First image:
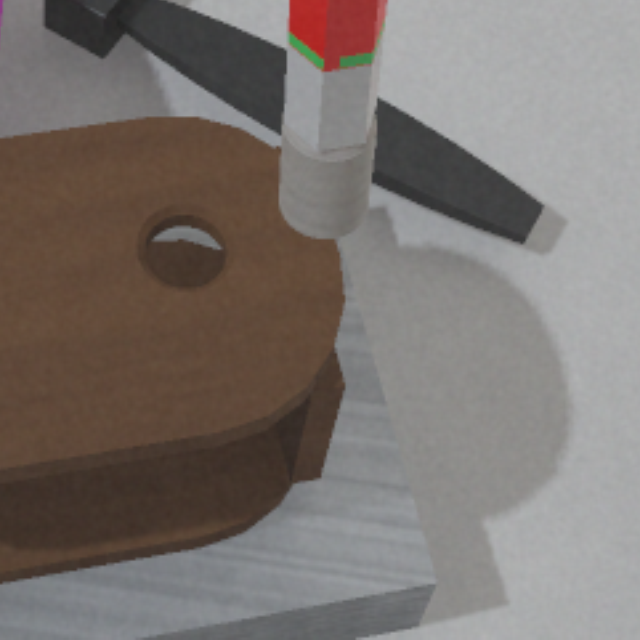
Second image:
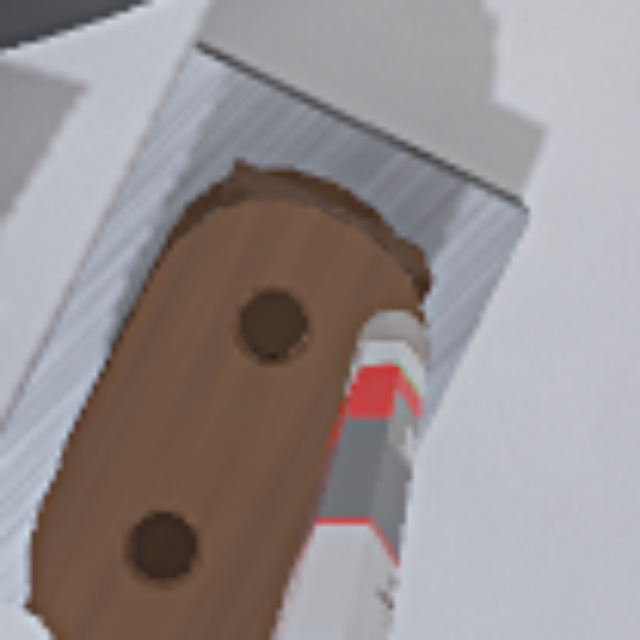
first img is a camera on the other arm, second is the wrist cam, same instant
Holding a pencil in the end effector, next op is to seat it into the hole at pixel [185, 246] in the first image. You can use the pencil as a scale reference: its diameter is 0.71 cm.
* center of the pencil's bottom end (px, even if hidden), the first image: [323, 208]
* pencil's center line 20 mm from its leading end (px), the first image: [335, 48]
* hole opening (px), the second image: [272, 325]
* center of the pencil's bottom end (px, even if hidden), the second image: [395, 344]
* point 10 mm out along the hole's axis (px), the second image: [271, 346]
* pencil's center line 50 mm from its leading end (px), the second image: [362, 493]
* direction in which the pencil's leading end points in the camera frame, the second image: [0.10, 0.03, 0.99]
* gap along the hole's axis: 21.7 mm
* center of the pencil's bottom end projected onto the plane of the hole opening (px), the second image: [385, 299]
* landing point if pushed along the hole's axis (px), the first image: [296, 331]
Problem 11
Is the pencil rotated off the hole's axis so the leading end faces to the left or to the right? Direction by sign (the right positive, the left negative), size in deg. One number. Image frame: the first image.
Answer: 4.1
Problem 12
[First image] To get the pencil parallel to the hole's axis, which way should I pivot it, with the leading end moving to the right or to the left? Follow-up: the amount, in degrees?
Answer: left, 4.1 degrees
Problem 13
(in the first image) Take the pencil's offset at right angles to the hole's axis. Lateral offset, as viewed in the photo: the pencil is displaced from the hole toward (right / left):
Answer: Right
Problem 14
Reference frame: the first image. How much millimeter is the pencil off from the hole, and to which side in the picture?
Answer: 11.0 mm to the right
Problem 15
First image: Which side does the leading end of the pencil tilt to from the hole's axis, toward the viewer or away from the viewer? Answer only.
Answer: toward
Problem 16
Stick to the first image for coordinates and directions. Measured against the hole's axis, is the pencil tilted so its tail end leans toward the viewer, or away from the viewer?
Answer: away
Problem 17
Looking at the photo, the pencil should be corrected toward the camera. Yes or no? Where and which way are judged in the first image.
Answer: No
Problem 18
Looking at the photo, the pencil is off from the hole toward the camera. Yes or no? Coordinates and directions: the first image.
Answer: Yes
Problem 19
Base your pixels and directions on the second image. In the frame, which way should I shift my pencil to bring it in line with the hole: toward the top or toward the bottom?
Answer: bottom
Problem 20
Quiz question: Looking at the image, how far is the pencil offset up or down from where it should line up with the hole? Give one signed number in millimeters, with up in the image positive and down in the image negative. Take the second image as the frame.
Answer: +2.9 mm
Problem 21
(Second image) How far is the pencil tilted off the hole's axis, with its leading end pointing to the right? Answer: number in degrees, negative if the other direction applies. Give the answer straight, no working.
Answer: 5.6
